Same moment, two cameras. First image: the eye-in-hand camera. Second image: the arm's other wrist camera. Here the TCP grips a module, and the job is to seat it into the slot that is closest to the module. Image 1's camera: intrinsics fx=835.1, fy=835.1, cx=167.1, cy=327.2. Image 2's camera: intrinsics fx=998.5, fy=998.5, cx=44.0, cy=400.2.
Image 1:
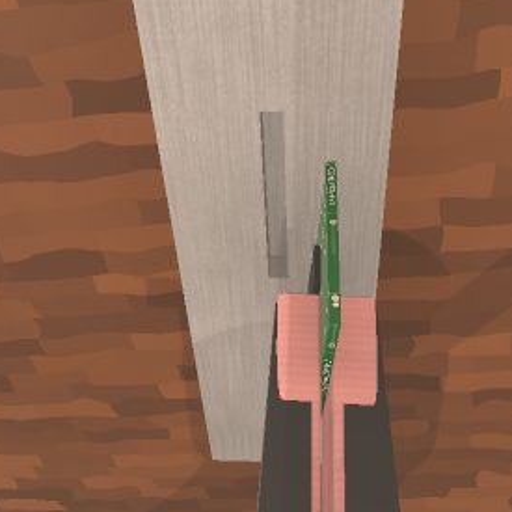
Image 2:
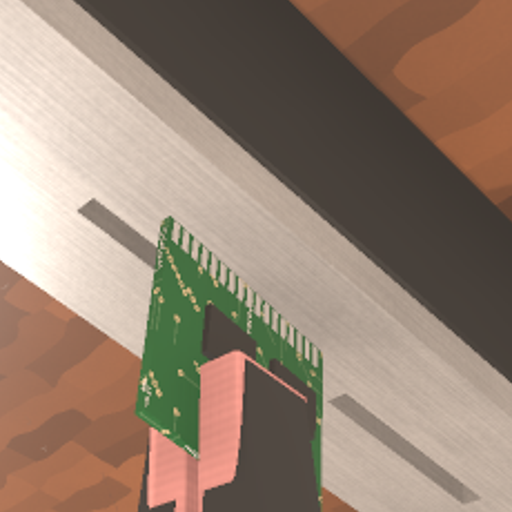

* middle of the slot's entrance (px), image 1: x=275, y=203
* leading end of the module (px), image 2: x=246, y=289
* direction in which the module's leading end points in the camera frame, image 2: [0.16, -0.81, 0.56]
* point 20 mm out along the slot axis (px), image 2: x=163, y=384
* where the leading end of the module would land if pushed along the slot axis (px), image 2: x=248, y=278
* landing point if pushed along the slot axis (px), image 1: x=319, y=229
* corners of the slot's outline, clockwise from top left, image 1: x=259, y=112, x=283, y=111, x=288, y=277, x=268, y=278
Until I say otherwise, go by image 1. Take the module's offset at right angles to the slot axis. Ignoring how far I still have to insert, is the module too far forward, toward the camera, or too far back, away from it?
It's too far back.
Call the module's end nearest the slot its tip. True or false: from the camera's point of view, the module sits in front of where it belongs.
False
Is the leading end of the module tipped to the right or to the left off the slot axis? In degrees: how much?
0°
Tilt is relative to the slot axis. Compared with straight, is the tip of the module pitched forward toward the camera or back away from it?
The tip is pitched forward toward the camera.
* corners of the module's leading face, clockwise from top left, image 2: x=161, y=219, x=170, y=214, x=322, y=351, x=313, y=355
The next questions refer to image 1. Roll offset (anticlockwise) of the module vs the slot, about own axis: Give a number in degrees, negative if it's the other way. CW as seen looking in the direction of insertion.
-5
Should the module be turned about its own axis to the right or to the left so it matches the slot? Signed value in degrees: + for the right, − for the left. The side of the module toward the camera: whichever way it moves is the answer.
-5
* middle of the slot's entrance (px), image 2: x=180, y=277
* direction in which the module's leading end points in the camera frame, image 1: [0.10, -0.80, 0.59]
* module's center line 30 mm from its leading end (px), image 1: x=320, y=384
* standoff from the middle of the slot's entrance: 2 mm
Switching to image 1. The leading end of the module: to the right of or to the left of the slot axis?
right
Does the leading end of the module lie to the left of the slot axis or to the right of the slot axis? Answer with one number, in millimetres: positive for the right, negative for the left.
7
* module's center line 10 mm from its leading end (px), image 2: x=243, y=344
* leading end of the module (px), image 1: x=319, y=238
